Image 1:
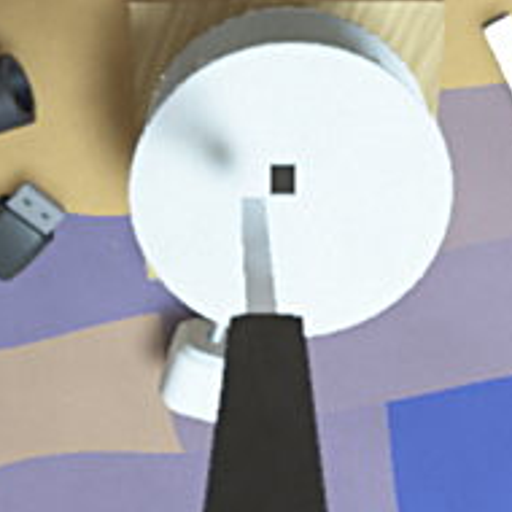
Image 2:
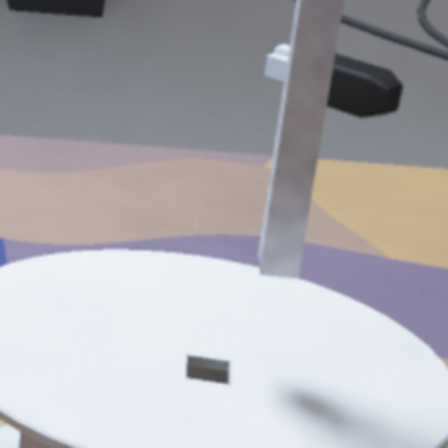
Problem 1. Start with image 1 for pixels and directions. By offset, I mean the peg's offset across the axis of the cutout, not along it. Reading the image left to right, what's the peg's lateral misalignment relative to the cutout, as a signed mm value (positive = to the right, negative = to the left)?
-7 mm
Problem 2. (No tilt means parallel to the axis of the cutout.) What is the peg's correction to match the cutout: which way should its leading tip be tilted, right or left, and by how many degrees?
Right, 2 degrees
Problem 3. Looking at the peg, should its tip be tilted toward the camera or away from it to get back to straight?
toward
